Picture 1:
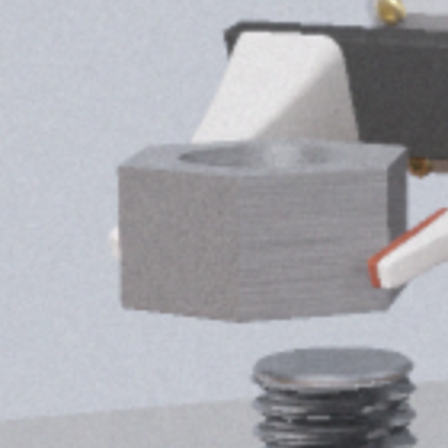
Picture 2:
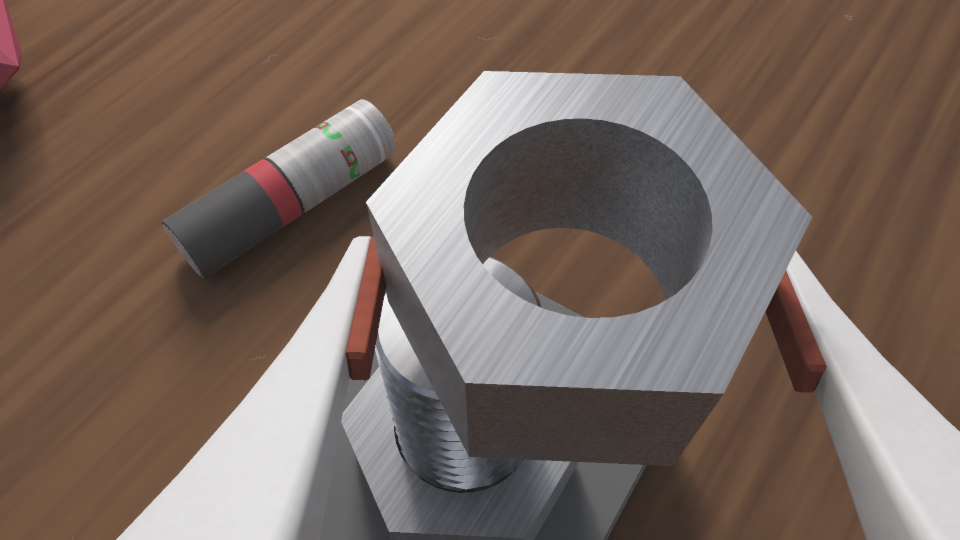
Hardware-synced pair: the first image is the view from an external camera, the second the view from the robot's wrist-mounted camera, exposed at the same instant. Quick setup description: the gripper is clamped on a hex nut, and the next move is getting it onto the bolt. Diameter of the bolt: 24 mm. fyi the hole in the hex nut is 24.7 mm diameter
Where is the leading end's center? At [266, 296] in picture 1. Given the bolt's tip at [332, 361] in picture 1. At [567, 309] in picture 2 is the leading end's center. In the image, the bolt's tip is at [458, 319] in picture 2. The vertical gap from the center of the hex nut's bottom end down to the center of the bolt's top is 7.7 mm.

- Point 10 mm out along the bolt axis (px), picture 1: [331, 291]
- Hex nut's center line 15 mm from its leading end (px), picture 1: [265, 193]
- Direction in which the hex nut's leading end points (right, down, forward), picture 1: [0.02, 0.97, 0.24]
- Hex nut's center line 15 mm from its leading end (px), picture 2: [580, 240]
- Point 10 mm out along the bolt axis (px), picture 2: [456, 279]
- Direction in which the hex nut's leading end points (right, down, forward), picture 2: [0.01, 0.53, 0.85]
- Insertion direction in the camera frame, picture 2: [0.01, 0.54, 0.84]
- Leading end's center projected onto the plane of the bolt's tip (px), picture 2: [561, 338]
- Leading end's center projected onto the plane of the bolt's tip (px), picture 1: [268, 349]
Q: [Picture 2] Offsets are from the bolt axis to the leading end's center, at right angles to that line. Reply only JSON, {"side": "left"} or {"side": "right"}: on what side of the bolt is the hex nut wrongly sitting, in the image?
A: {"side": "right"}
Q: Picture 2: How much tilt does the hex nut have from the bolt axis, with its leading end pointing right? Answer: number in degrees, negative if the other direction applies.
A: +0.2
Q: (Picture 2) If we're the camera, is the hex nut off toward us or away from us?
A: toward us
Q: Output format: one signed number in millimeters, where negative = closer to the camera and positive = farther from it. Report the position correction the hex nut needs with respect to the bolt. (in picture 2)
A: 1.7
